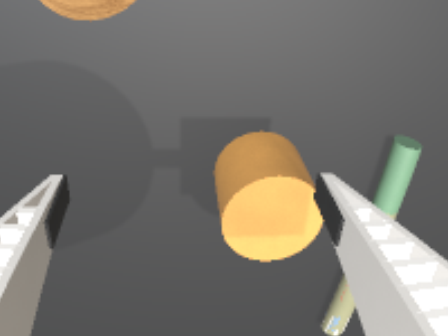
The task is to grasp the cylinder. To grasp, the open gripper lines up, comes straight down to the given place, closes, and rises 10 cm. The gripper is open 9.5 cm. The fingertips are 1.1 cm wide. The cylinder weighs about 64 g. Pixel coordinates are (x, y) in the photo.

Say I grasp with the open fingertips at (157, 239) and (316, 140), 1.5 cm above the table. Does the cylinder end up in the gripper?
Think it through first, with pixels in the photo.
Way in: clear.
The fingers overlap it by 2.8 cm from their tips.
Width at the pads: 4.5 cm
Once gripped, the pads press on it head-on.
Weight: about 64 g
Center of mass: (265, 194), 0.6 cm horizontally from the middle of where it's gripped
The pads can hold that.
Answer: Yes.
